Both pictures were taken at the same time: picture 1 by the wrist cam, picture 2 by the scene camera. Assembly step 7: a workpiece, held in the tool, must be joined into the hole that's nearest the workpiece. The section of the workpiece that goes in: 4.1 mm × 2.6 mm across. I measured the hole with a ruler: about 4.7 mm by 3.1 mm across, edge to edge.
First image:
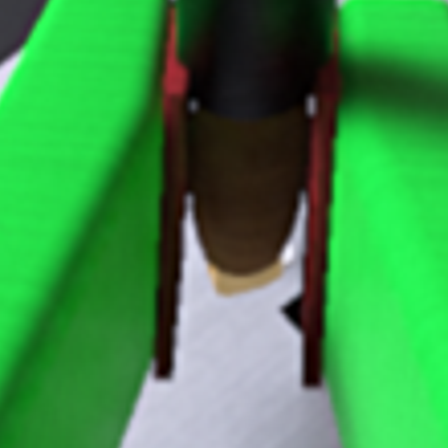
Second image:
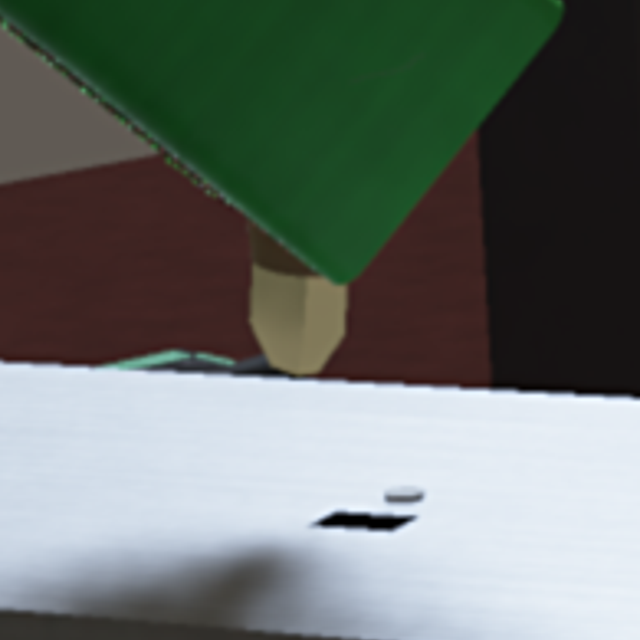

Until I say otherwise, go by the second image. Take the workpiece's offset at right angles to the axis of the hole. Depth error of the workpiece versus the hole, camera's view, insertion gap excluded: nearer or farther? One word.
farther
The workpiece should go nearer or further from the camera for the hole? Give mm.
Nearer, 3.7 mm.
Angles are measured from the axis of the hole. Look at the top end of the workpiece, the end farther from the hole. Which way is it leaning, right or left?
Right
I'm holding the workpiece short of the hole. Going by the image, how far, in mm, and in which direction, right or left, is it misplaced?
2.9 mm, left
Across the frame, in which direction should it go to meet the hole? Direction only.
right
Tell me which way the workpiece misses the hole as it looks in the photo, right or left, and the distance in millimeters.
Left, 2.9 millimeters
